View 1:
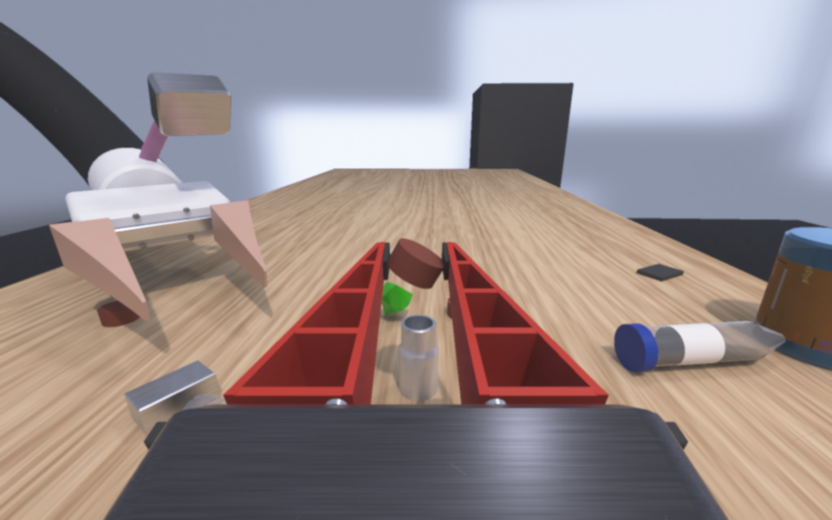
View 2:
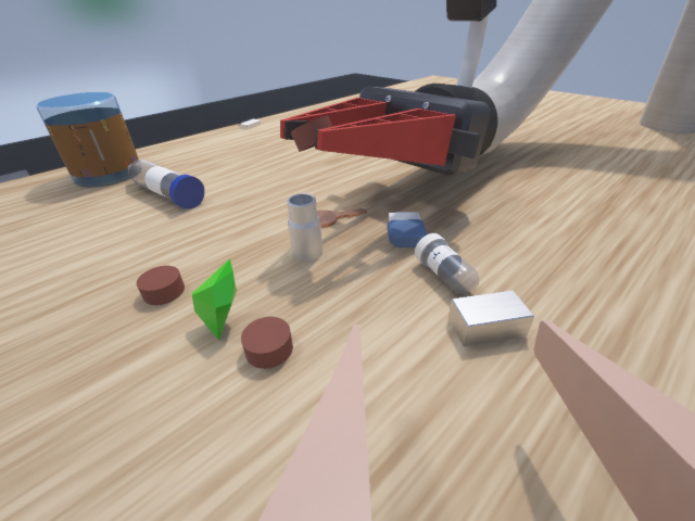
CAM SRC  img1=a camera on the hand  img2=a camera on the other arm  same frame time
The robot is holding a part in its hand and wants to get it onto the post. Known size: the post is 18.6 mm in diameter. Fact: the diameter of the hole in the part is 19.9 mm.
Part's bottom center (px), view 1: x=409, y=273
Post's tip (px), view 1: x=418, y=322
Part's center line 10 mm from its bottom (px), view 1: x=420, y=255
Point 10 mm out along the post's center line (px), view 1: x=418, y=305
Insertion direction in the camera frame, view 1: [0.00, 0.94, 0.33]
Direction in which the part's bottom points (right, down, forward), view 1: [-0.49, 0.83, 0.29]
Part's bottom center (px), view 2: x=317, y=143
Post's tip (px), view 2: x=301, y=199
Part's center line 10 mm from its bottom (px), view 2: x=310, y=127
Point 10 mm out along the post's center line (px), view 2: x=299, y=184
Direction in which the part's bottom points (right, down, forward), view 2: [0.38, 0.89, 0.24]
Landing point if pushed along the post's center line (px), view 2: x=321, y=194
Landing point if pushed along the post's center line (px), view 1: x=410, y=336
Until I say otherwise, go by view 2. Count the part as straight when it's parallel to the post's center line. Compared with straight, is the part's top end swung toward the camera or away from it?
The top end is swung away from the camera.
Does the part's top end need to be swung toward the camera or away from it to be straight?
The top end needs to be swung toward the camera.
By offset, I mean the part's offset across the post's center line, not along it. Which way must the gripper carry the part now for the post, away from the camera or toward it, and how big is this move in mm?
Toward the camera, 5 mm.
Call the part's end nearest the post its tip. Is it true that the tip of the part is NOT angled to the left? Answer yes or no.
yes
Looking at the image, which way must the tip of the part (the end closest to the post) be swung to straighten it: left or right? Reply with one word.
left
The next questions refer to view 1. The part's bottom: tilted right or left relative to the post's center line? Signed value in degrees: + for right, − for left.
-29
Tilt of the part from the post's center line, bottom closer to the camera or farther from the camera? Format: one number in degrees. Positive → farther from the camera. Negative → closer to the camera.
0
